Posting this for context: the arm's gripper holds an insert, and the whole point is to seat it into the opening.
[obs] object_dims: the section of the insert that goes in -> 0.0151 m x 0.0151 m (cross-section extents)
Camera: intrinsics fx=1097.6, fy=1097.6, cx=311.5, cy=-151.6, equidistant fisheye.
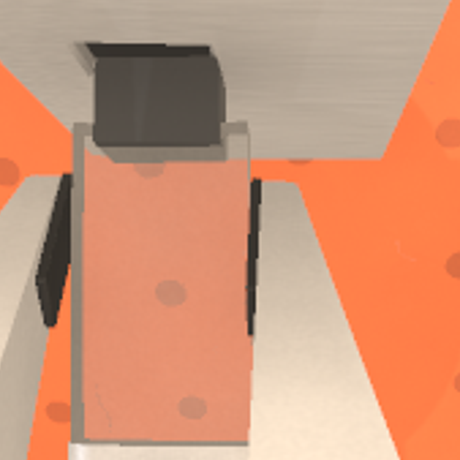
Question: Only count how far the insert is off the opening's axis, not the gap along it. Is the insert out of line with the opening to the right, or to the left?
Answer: right
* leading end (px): (163, 71)
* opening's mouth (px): (146, 62)
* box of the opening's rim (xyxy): [69, 43, 216, 79]
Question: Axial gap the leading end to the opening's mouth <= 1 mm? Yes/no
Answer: yes
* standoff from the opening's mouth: 0.4 mm
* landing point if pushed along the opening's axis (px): (163, 68)
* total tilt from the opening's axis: 2 degrees
